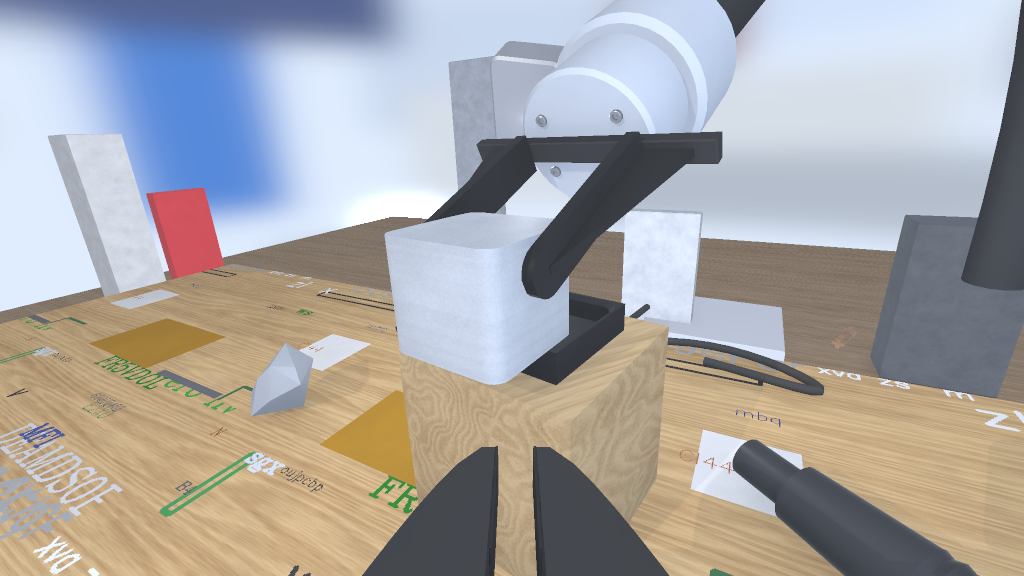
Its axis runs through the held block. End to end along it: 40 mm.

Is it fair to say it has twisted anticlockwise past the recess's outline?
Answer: Yes
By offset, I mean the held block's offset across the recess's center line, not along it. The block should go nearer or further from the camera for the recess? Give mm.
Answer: Further, 25.1 mm.
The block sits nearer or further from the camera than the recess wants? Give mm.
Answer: Nearer, 25.1 mm.
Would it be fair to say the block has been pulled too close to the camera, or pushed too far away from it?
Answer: pulled
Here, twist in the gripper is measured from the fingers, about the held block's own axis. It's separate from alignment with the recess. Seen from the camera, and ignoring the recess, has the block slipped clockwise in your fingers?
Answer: No
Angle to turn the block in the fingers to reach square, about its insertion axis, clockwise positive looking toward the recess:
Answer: +3°
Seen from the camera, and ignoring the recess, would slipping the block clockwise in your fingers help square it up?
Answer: Yes
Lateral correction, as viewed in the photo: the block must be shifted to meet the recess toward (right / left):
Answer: Right
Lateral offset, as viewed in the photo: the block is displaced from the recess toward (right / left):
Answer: Left
